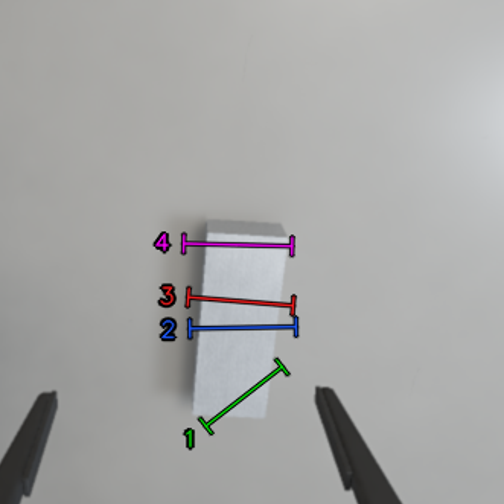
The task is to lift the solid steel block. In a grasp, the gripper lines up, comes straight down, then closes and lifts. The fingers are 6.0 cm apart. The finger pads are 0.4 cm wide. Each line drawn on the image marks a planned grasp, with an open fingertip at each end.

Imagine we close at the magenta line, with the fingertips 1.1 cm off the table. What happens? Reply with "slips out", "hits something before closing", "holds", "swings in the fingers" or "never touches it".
swings in the fingers
